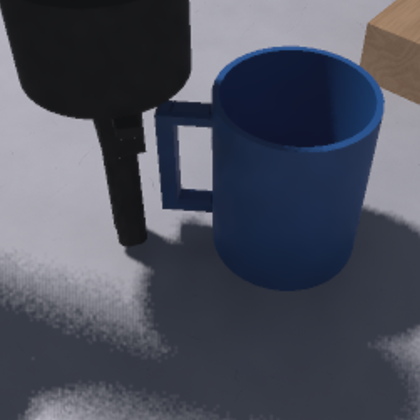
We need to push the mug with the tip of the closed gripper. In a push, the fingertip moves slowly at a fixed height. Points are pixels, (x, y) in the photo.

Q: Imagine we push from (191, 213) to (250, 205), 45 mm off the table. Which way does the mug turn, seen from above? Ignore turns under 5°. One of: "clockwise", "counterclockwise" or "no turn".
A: counterclockwise
